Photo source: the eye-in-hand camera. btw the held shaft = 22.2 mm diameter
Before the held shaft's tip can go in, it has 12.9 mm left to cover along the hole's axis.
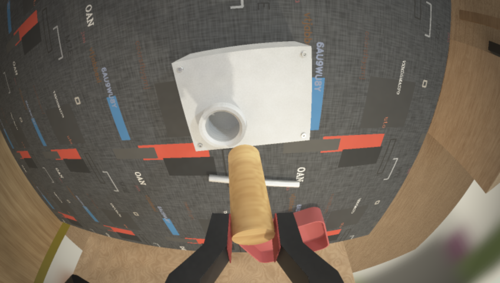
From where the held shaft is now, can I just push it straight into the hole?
No. Swing the held shaft's rear end 6° left and 5° closer to the camera, pivoting on its tip. Move the held shaft 17.5 mm left and 13.4 mm closer to the camera. Then slide it straight in.
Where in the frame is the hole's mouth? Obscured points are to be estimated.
(222, 128)
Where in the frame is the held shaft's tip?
(243, 156)
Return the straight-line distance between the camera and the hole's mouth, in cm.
13.8 cm
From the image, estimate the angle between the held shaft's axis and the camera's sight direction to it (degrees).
44
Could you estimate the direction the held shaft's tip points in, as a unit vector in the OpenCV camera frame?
[-0.09, -0.62, 0.78]
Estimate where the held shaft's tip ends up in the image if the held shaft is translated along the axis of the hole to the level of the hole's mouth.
(244, 146)
